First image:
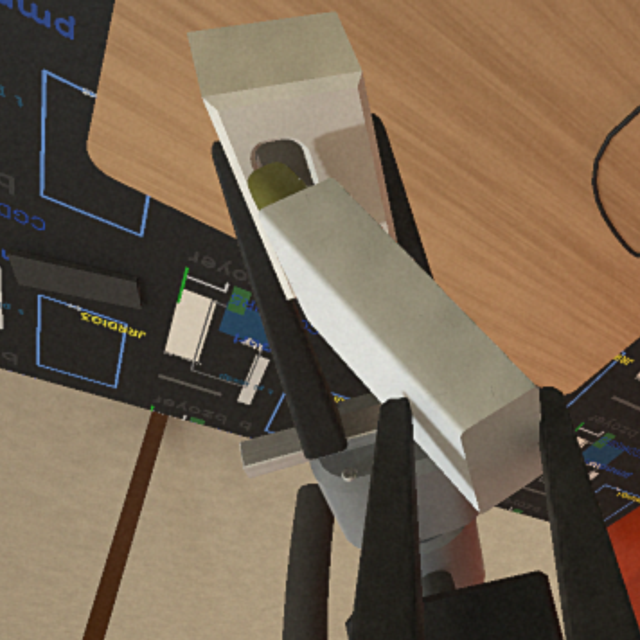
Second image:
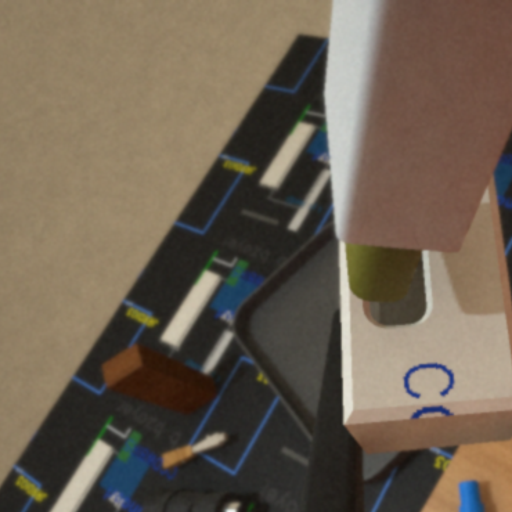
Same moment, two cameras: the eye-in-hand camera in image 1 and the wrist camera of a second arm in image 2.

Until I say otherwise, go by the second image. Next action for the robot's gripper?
Tilt the grasped component's back end 17° left, pivoting on its tip. Twist it 3° clockwise, as seen from its back end. Shift the grasped component 3.0 mm right. Then push it straight in.
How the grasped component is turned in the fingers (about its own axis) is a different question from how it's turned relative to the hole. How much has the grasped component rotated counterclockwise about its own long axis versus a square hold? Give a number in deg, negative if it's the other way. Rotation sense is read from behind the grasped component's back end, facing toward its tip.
+5
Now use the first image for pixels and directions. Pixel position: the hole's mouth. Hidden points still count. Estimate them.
(293, 195)
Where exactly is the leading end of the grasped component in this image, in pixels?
(284, 214)
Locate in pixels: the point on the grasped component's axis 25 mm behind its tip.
(343, 278)
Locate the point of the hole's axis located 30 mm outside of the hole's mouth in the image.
(323, 293)
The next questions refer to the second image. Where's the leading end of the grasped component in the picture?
(373, 247)
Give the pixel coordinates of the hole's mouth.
(395, 264)
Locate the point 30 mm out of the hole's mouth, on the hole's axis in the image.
(367, 114)
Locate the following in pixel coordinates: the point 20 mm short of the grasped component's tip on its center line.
(397, 144)
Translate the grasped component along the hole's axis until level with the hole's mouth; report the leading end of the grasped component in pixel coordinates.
(377, 266)
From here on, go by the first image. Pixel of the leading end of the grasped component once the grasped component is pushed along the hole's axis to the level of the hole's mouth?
(279, 198)
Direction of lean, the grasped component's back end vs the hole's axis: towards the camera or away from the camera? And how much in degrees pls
5° towards
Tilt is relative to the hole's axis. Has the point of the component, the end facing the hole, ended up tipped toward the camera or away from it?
Away from it
